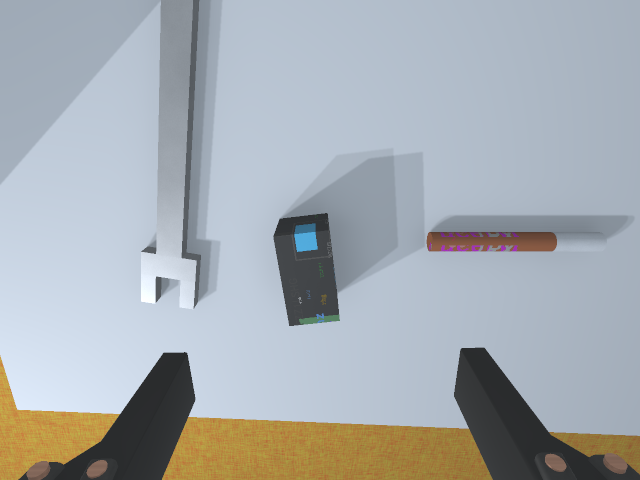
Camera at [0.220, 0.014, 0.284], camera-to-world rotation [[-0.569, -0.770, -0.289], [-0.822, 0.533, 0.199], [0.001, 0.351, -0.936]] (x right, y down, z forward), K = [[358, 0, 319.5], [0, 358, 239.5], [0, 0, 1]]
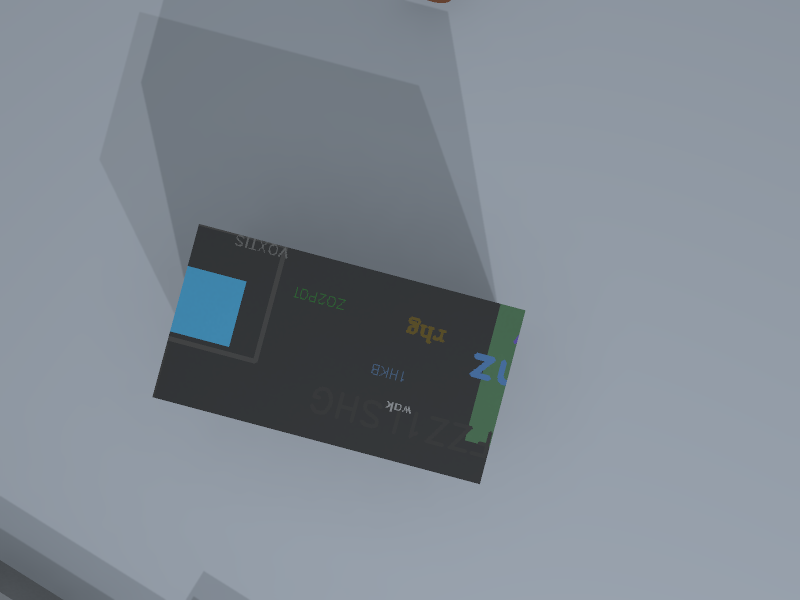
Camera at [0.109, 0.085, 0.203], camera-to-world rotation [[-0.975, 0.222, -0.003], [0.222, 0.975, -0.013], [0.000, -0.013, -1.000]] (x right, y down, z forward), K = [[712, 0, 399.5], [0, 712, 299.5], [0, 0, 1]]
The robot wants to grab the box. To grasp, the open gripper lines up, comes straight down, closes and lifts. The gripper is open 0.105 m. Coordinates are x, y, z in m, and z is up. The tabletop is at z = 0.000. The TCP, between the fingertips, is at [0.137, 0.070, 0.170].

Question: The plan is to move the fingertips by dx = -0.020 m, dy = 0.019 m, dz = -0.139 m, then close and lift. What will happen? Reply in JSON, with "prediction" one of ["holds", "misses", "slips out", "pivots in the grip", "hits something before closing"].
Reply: {"prediction": "holds"}
